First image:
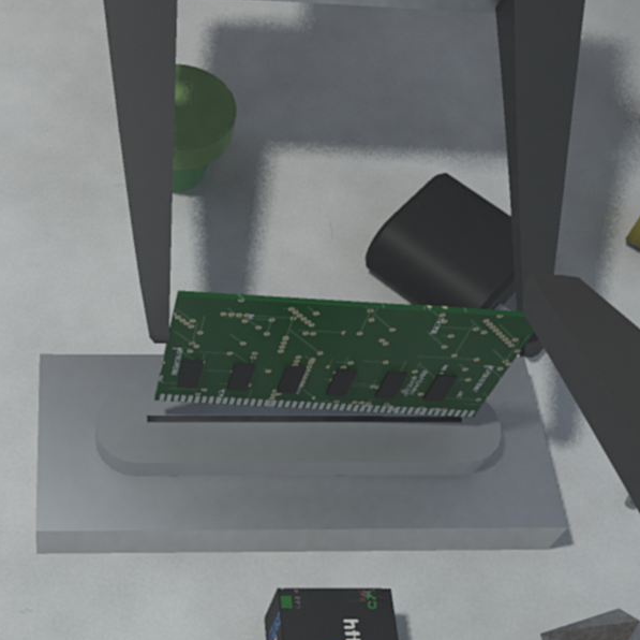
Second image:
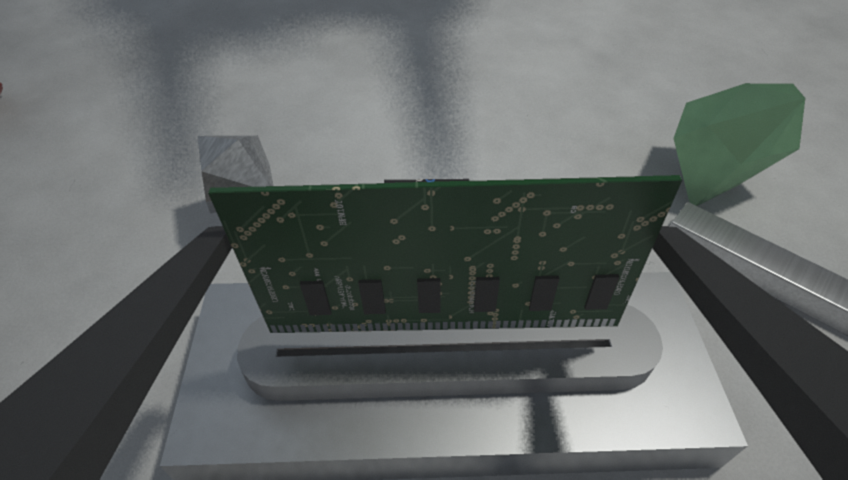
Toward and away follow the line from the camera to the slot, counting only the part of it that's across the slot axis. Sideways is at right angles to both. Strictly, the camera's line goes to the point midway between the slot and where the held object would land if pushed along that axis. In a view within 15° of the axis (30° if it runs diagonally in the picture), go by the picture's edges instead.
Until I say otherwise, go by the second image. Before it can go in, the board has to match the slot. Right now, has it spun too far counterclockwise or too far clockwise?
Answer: clockwise

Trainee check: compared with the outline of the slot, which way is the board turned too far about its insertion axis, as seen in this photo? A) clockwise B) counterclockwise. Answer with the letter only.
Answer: A

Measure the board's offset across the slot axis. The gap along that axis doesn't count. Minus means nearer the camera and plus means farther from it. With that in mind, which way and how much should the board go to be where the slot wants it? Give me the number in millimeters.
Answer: -0.9 mm

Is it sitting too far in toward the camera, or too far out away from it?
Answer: Too far out away from it

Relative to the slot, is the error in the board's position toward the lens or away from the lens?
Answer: Away from the lens

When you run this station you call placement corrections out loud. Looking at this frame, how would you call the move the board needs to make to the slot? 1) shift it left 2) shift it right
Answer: 2

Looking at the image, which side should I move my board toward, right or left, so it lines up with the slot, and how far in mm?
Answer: Right, 1.1 mm

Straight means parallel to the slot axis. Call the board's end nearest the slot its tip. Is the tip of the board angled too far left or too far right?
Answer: Too far right
